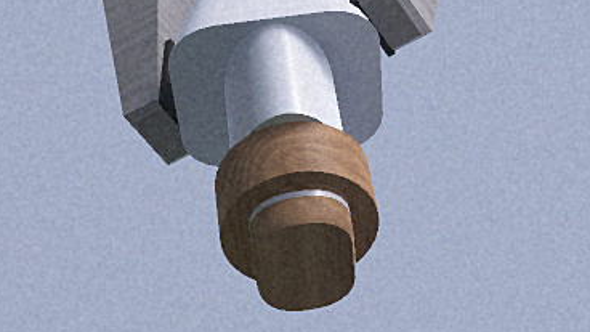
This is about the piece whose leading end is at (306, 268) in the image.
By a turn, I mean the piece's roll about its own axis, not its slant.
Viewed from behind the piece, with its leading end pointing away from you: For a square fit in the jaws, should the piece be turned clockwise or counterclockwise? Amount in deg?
28 deg clockwise

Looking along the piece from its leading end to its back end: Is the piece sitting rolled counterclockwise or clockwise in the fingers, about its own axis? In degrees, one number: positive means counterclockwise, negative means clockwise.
-28

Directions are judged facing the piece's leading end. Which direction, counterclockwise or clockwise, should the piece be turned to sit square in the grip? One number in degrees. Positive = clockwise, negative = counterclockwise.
-28
